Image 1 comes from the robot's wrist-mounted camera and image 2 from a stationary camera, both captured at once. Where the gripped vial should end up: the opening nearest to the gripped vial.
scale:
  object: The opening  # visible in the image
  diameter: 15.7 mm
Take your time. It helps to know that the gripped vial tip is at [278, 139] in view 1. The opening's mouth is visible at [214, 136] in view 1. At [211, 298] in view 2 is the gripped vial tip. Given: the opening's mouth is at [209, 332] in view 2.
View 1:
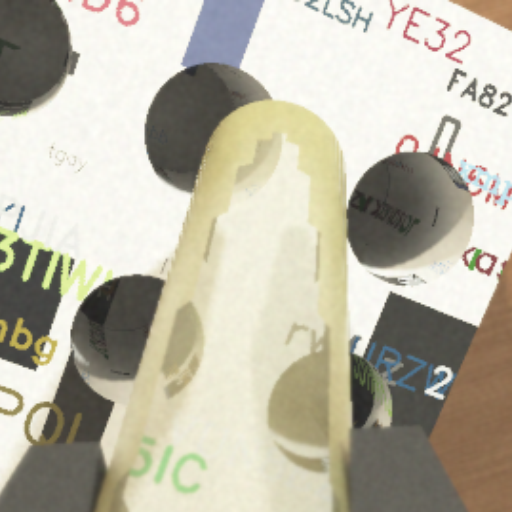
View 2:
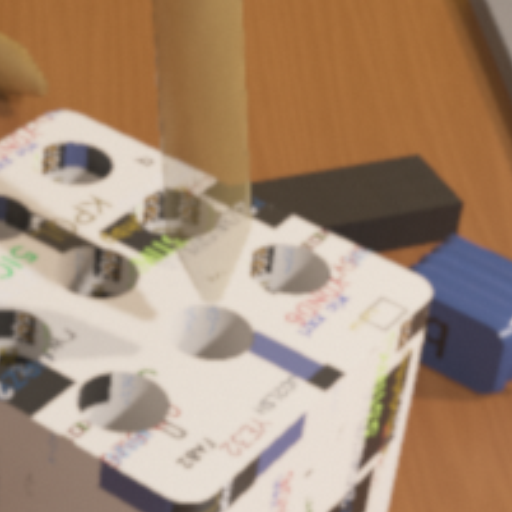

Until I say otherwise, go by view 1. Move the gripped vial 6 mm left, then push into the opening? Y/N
No. Swing the gripped vial's rear end 11° right and 11° up in the image, pivoting on its leading end. Then make that move, and guide it straight in.
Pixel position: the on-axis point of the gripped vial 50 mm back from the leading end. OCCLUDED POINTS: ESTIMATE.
[255, 314]
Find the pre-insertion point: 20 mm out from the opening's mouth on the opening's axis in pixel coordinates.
[235, 149]
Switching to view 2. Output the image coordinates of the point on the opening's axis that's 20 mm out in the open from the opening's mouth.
[222, 238]
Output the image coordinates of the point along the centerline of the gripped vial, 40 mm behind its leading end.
[200, 71]
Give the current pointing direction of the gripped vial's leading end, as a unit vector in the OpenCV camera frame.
[0.07, 0.93, 0.35]
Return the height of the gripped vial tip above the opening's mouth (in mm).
11 mm
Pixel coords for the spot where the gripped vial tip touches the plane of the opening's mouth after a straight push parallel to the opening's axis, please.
[204, 352]
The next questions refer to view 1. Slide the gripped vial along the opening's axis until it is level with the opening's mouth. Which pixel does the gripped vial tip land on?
[264, 132]
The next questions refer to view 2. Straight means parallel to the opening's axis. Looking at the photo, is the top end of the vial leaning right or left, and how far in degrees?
Left, 9°
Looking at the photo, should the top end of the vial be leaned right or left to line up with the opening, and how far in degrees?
Right, 9°
